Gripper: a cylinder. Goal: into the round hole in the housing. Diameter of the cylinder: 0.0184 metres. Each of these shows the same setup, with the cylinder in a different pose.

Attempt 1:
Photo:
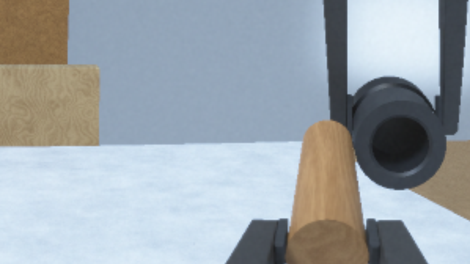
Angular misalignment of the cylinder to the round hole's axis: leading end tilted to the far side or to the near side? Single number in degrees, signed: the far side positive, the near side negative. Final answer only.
0

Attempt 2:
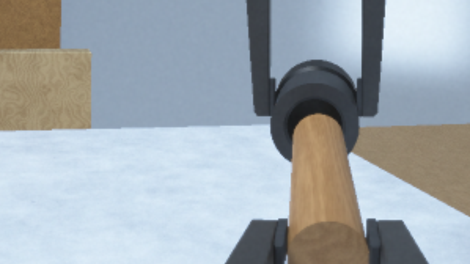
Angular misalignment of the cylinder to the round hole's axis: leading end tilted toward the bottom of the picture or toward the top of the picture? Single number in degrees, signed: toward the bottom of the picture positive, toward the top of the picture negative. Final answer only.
0
